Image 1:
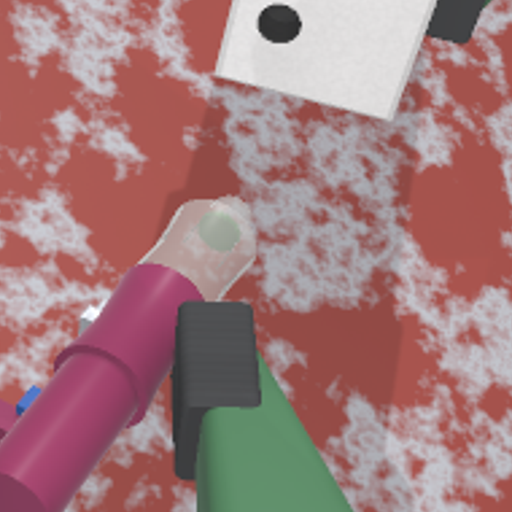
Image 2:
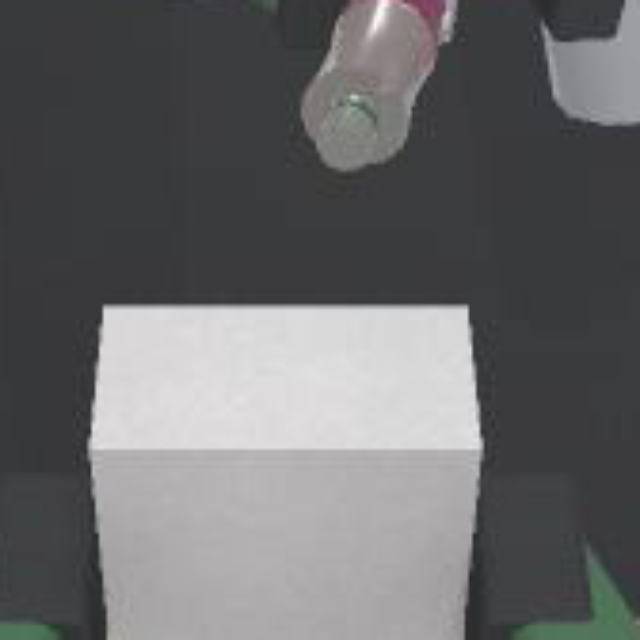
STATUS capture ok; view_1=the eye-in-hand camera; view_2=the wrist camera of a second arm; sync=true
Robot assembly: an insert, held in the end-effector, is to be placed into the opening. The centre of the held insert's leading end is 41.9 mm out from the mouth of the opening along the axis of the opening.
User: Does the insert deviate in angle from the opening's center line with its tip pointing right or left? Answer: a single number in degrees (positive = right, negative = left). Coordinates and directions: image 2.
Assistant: -14.4
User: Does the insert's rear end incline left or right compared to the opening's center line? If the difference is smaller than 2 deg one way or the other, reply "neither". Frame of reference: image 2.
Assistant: right
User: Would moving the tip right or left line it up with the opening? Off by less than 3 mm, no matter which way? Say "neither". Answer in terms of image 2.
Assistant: neither
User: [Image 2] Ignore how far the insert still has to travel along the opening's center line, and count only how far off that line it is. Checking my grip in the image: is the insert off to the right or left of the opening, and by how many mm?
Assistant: Left, 0.8 mm
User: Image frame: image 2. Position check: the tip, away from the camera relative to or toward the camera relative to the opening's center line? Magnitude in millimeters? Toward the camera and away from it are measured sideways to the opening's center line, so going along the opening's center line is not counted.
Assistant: away, 0.2 mm
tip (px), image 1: (232, 213)
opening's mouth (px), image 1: (279, 24)
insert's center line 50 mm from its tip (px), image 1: (14, 499)
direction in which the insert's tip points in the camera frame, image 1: [0.49, -0.61, 0.62]
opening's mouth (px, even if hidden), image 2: (362, 455)
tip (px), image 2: (342, 148)
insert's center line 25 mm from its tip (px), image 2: (398, 12)
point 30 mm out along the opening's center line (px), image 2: (353, 223)
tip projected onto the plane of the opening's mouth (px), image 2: (352, 457)
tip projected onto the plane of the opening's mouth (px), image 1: (284, 27)
